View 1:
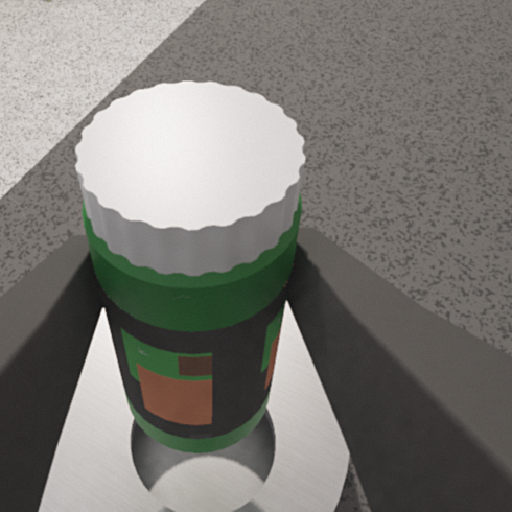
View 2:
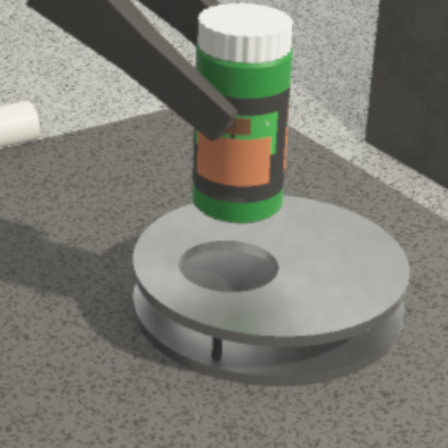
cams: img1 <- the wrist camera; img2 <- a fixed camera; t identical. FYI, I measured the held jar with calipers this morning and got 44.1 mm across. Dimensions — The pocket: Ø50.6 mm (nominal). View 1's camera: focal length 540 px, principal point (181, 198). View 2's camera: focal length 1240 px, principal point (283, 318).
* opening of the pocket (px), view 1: (202, 435)
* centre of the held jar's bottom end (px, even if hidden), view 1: (197, 380)
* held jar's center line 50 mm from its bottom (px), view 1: (194, 283)
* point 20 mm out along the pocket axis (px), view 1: (201, 410)
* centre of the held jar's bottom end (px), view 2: (237, 203)
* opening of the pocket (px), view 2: (228, 265)
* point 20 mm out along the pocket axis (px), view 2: (230, 230)
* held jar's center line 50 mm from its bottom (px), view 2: (241, 108)
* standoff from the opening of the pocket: 0.035 m
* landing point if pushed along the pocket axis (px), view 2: (234, 265)
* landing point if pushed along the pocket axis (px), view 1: (199, 427)

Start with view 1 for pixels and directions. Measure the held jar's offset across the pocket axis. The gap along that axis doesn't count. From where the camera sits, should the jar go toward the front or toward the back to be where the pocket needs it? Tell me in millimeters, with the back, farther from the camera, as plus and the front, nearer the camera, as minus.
-3 mm

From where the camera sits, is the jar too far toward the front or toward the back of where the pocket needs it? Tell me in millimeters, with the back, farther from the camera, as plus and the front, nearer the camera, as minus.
+3 mm

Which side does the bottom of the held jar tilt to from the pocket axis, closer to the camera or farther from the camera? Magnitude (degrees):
0°

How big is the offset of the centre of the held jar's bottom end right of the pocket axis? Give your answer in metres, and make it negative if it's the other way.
-0.001

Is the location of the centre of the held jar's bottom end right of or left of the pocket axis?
left

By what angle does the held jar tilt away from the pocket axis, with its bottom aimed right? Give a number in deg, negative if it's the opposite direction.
0

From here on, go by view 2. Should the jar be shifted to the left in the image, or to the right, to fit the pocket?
It should be shifted to the left.
